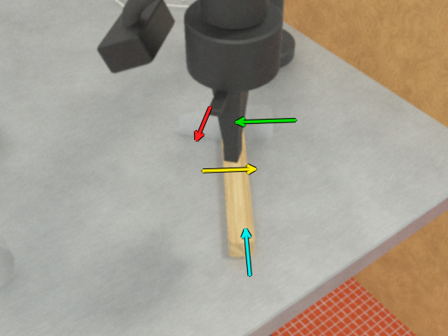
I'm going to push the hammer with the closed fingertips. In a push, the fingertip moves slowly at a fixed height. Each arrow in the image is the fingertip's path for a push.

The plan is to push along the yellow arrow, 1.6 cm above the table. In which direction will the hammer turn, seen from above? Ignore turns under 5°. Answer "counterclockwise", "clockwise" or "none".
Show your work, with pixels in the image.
The push goes from [203, 170] to [254, 169].
In the image, it goes mostly right.
The center of mass is at [235, 128].
The push's line passes below the center of mass.
Pushing right, below the center of mass, turns it counterclockwise.
Answer: counterclockwise
